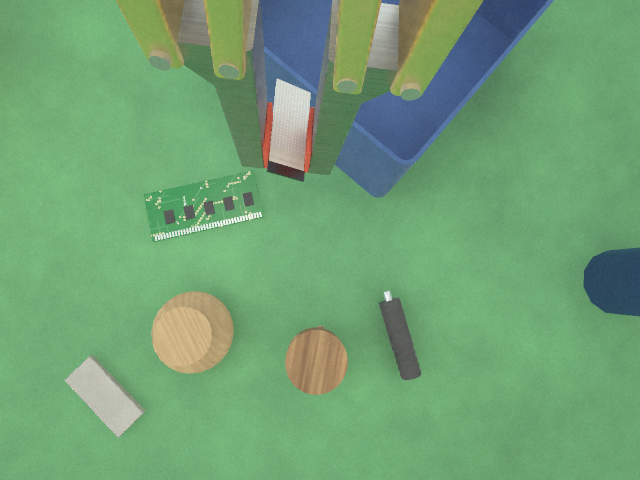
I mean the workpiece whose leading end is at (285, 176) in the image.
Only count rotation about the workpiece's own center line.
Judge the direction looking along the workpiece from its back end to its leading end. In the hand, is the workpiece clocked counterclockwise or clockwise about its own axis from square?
Counterclockwise
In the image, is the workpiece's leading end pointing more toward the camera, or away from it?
Toward
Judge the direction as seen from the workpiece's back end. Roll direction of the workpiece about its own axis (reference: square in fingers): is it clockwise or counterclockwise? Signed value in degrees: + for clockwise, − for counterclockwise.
-25.0
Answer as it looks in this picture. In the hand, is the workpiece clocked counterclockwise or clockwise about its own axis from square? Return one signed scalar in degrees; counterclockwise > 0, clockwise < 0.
-25.0
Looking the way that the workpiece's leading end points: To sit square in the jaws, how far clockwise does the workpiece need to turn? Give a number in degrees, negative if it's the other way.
25.0
